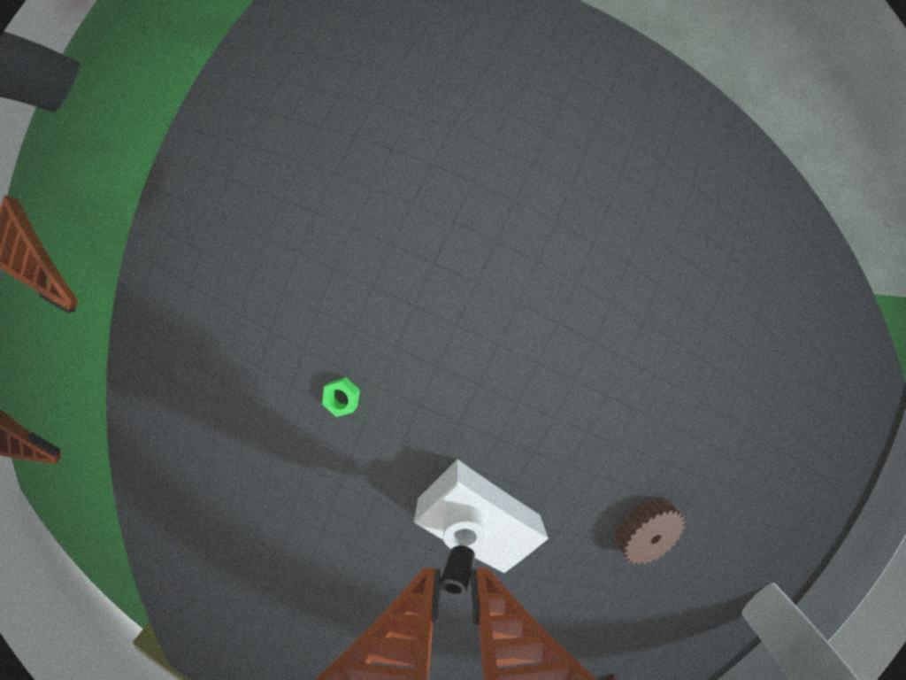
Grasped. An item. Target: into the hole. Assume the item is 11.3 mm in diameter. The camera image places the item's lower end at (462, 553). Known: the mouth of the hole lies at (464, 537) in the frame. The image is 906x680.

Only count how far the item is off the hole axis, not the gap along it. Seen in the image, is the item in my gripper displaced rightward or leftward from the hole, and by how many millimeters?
Leftward, 1 mm
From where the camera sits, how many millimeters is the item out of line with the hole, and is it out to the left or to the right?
1 mm, to the left
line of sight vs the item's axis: 47°
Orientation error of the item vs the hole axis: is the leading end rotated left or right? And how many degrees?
right, 12°
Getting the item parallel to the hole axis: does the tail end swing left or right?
right
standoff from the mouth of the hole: 10 mm
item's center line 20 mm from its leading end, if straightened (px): (463, 586)
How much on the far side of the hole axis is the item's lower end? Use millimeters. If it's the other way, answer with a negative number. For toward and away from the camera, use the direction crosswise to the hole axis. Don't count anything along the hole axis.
1
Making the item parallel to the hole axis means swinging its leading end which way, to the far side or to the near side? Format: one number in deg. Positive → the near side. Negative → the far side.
-1
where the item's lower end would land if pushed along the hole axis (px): (462, 538)
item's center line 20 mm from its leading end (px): (453, 586)
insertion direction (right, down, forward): [0.00, -0.14, 0.99]
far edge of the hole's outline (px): (464, 546)
